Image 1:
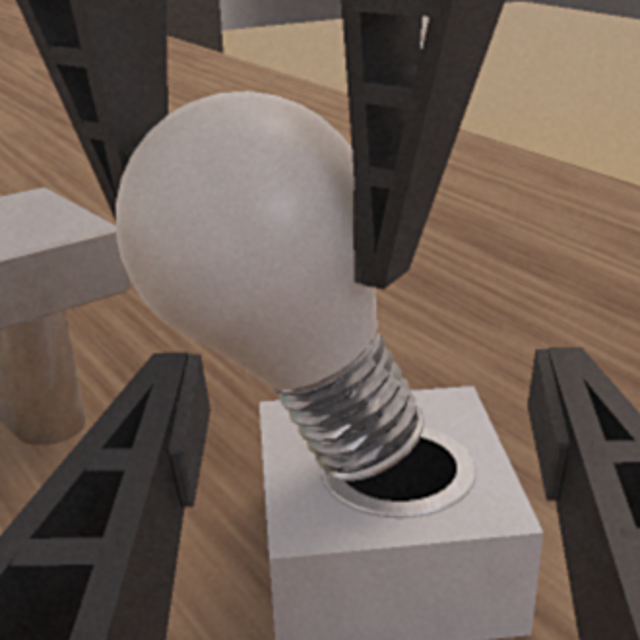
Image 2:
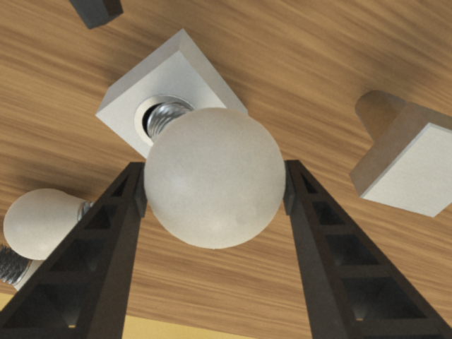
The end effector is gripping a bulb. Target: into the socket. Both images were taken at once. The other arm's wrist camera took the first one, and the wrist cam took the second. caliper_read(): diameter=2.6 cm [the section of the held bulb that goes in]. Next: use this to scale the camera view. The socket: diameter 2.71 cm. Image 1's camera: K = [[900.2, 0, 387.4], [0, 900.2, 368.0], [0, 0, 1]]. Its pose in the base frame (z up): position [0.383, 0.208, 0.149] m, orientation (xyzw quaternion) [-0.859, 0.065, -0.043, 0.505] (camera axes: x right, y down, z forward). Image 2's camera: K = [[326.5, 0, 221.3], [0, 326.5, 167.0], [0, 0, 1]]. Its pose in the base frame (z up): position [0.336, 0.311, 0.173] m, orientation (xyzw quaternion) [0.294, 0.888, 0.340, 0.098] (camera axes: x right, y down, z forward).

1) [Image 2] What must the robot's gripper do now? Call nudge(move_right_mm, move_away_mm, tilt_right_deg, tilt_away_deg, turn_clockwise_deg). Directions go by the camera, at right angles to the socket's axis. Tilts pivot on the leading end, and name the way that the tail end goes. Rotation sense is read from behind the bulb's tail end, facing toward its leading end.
nudge(-2.4, 5.9, -18, 18, 0)
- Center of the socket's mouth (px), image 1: [398, 465]
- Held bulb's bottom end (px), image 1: [373, 443]
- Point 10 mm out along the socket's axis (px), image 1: [399, 428]
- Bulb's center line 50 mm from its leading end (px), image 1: [264, 252]
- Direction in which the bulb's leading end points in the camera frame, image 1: [0.42, 0.78, 0.46]
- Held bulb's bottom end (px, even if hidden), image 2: [172, 125]
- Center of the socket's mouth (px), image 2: [167, 125]
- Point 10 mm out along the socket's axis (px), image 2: [165, 136]
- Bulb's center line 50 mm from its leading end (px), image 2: [208, 169]
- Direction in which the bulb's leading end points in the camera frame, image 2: [-0.39, -0.43, 0.81]
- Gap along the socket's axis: 0.81 cm
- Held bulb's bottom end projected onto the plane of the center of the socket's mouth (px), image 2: [173, 116]
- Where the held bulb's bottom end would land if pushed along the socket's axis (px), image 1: [373, 473]
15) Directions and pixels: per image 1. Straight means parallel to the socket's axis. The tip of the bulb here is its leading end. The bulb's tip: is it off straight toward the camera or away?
Away, by 2°.
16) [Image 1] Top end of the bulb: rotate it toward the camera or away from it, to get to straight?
Away
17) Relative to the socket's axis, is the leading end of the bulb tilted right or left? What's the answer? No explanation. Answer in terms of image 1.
Right
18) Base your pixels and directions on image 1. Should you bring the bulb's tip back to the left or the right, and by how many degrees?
The left, 25°
